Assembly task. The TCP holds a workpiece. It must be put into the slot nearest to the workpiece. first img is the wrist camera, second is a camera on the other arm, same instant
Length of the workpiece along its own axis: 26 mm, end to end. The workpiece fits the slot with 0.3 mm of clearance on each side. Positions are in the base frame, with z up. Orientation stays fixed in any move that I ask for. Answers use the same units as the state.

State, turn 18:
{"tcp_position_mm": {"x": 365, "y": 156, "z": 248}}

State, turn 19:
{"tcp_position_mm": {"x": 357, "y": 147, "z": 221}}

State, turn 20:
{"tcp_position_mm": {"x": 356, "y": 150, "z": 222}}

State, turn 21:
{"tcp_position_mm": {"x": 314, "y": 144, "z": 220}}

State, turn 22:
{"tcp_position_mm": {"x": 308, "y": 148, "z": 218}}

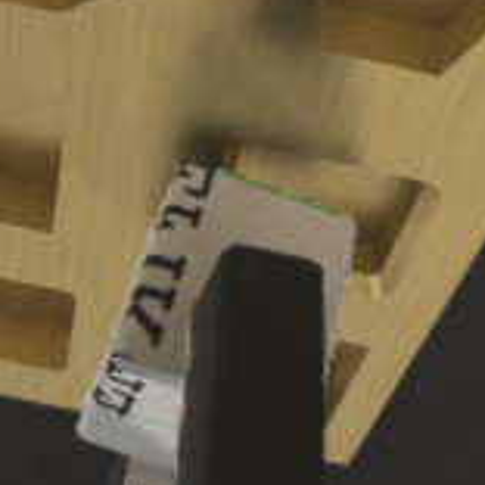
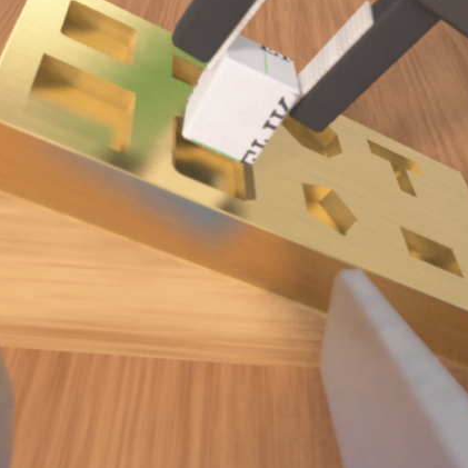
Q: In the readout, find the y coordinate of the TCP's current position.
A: 148 mm
